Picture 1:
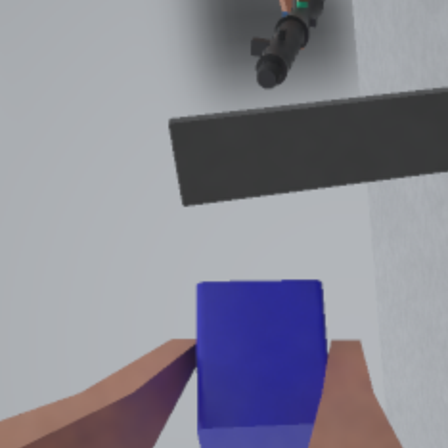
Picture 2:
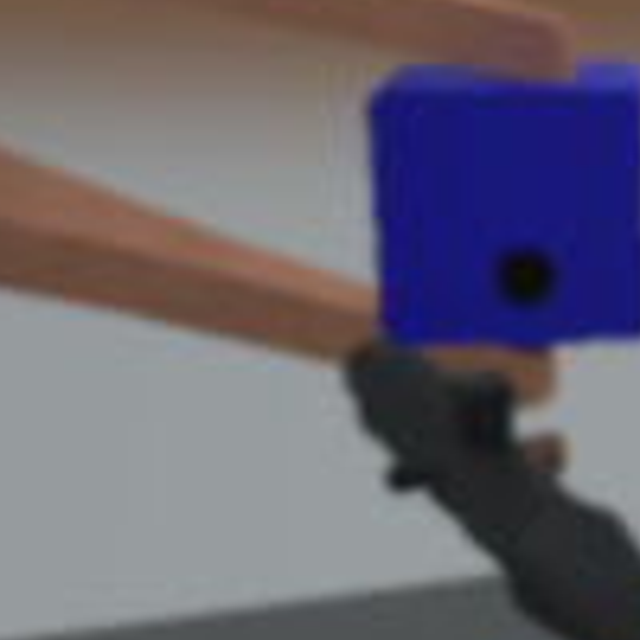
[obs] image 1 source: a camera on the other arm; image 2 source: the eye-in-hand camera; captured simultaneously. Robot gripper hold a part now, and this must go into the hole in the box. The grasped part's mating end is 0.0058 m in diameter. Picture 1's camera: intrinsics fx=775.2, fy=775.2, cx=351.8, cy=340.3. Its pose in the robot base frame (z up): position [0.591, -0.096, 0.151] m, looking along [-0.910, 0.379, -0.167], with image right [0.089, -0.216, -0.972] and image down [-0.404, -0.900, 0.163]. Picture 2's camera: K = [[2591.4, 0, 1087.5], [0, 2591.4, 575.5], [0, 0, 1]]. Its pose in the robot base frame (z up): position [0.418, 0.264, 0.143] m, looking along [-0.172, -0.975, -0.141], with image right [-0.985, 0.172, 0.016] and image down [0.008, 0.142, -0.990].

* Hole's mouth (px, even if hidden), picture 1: (286, 311)
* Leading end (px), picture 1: (266, 79)
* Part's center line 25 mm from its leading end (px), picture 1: (284, 47)
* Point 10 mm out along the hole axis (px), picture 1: (284, 273)
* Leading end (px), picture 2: (370, 366)
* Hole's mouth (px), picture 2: (525, 277)
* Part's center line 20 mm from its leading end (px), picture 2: (471, 466)
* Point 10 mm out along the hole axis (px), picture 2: (521, 293)
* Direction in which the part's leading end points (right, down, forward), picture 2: [-0.58, -0.45, 0.68]
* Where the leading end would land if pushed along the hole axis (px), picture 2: (423, 255)
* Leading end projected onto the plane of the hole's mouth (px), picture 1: (277, 290)
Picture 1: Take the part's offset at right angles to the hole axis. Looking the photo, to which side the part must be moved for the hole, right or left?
Right
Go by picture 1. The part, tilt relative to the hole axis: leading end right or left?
Left
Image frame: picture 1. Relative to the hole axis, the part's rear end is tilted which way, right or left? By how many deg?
12° right
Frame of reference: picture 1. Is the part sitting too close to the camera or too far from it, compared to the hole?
Too close
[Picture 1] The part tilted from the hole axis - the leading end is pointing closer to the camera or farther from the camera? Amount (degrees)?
28° closer
